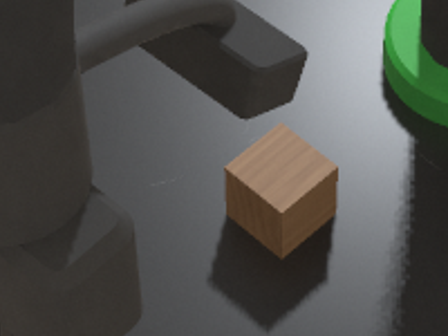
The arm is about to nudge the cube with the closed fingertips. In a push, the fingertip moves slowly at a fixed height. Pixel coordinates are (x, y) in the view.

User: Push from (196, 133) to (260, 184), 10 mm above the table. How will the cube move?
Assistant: It slides along with almost no turn.
